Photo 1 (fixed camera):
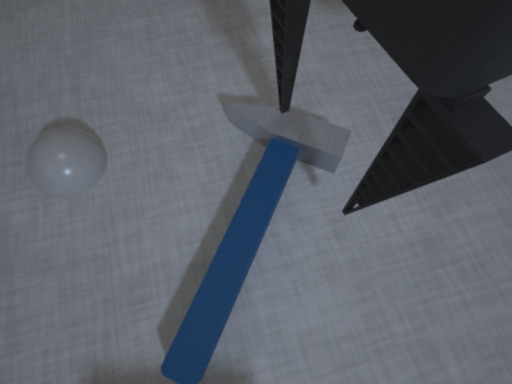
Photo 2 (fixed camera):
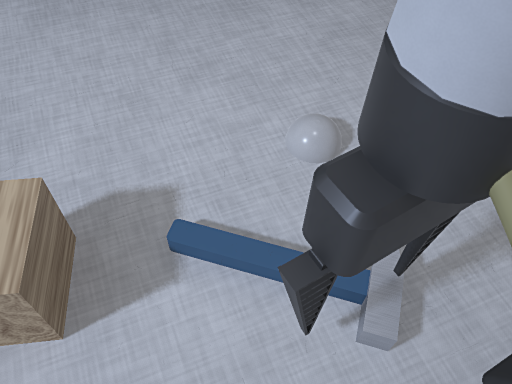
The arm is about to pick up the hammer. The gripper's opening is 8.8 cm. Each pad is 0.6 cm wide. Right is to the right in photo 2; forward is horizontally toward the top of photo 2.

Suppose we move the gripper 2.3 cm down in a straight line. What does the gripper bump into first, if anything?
The hammer
